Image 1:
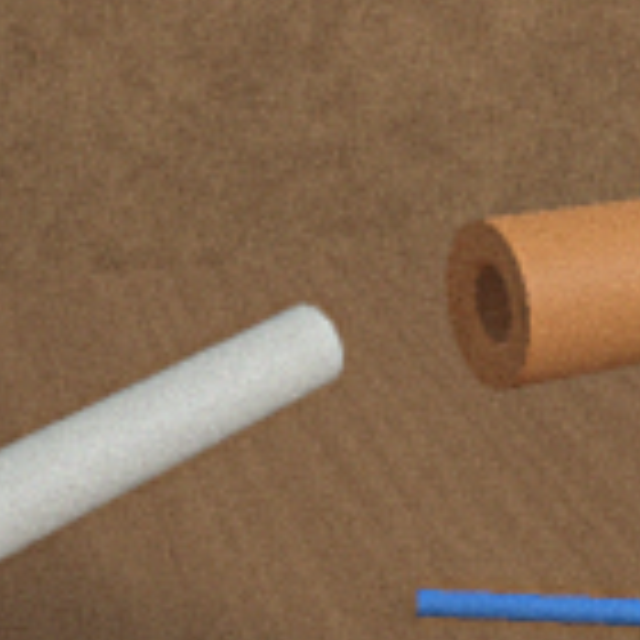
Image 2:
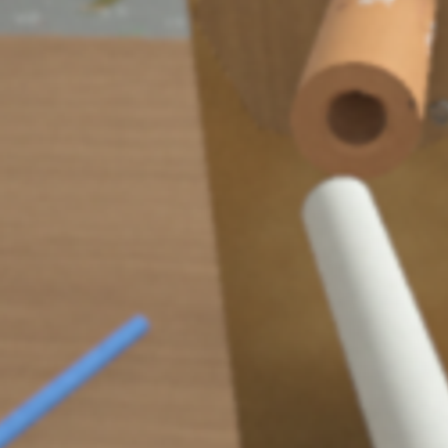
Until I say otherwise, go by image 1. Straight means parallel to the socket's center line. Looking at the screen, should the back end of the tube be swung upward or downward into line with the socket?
upward
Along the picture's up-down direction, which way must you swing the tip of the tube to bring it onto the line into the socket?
Downward
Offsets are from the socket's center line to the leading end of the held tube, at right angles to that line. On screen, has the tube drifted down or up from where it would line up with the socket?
Down
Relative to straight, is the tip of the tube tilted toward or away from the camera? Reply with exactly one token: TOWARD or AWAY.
AWAY
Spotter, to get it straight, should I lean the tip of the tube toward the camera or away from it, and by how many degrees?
Toward the camera, 15°
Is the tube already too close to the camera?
No
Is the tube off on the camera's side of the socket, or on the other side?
the other side
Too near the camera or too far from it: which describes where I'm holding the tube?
Too far from it.
